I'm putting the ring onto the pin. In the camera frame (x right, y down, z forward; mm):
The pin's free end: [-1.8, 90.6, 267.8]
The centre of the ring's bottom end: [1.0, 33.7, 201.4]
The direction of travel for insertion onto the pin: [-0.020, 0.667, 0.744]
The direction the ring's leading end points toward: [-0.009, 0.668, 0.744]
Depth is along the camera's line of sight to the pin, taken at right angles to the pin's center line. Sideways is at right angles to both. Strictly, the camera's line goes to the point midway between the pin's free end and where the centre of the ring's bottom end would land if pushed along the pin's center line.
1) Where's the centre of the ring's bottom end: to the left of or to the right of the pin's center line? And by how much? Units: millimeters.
right, 1 mm
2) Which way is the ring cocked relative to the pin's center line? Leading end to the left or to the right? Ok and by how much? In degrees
right, 1 deg
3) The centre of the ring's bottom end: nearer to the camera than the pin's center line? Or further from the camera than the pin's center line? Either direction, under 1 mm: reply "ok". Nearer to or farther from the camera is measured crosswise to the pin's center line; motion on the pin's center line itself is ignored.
nearer
